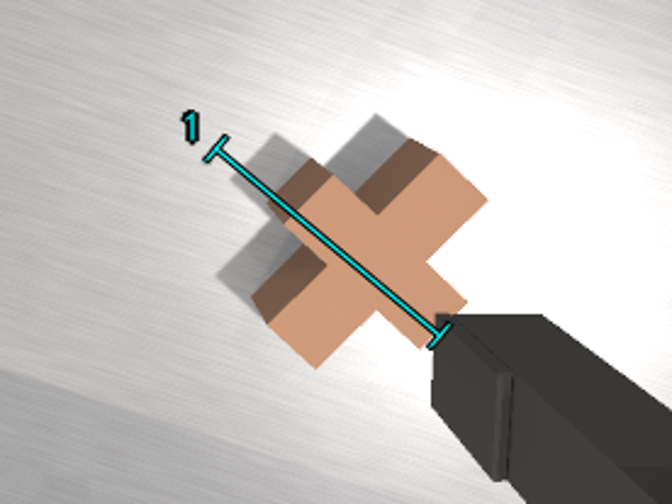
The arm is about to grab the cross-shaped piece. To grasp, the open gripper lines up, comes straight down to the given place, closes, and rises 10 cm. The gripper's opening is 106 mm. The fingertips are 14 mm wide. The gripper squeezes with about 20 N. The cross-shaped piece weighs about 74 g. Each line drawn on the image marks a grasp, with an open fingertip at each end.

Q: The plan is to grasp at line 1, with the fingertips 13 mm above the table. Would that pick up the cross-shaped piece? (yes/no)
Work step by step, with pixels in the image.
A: Open fingertips: (216, 148) and (439, 335)
Way in: clear.
The fingers overlap it by 15 mm from their tips.
Width at the pads: 65 mm
Once gripped, the pads press on it head-on.
Weight: about 74 g
Center of mass: (363, 250), 7 mm horizontally from the middle of where it's gripped
The pads can hold that.
Answer: yes
